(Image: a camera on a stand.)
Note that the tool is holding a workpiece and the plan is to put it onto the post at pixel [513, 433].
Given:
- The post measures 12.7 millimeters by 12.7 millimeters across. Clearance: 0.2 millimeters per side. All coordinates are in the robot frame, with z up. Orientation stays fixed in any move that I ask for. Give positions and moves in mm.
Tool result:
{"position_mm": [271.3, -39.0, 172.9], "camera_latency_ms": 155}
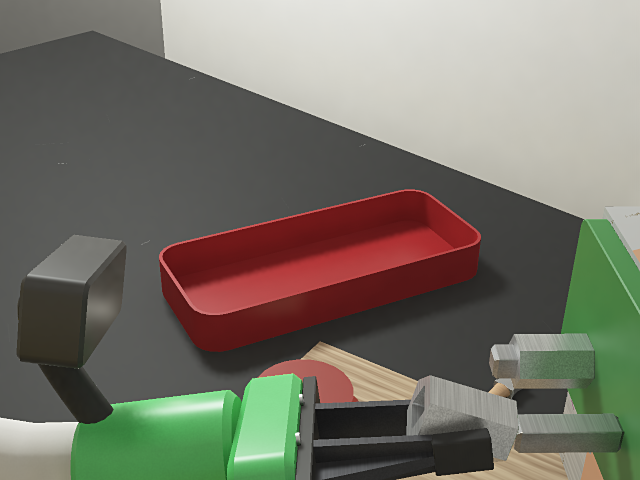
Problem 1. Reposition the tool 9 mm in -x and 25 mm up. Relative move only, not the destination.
[-9.0, 0.0, 25.0]
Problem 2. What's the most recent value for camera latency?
155 ms
